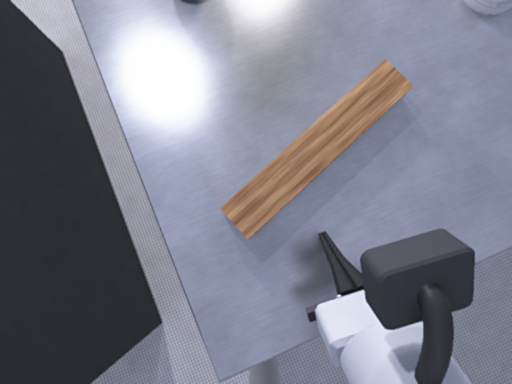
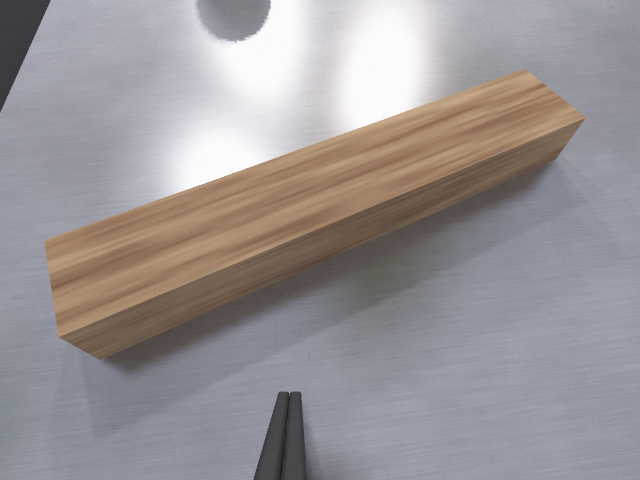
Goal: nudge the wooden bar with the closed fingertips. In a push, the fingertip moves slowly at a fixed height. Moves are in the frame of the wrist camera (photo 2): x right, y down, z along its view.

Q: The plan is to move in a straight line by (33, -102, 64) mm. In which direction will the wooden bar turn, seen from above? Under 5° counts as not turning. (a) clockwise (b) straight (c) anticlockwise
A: b

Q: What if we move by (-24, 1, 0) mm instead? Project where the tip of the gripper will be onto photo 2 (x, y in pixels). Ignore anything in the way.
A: (223, 409)

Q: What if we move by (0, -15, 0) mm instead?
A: (290, 364)
